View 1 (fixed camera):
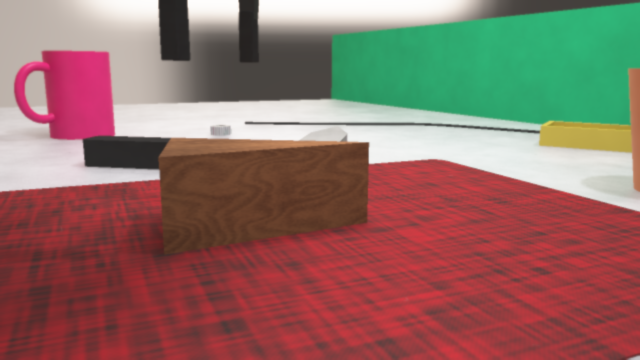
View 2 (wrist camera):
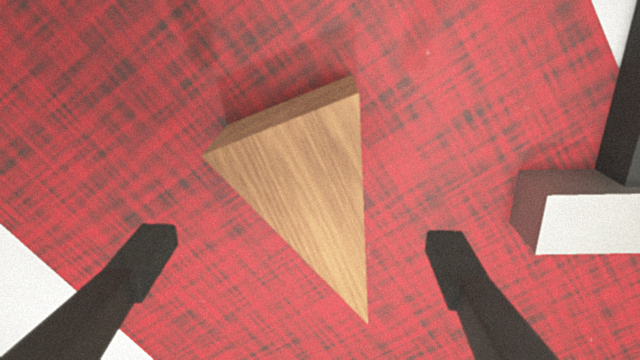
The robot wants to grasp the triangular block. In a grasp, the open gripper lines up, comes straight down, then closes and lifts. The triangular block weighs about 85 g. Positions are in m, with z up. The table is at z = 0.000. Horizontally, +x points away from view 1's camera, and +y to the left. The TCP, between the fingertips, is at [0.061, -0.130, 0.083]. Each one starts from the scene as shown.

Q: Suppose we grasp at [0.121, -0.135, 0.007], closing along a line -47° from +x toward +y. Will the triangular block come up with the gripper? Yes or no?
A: No

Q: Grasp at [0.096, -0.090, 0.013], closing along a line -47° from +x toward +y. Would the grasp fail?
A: Yes.

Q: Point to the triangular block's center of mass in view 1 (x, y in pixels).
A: [238, 187]

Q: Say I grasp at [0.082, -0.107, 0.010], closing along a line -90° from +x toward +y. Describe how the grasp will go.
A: A finger hits the triangular block on the way in.

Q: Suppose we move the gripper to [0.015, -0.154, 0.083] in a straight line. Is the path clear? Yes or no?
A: Yes
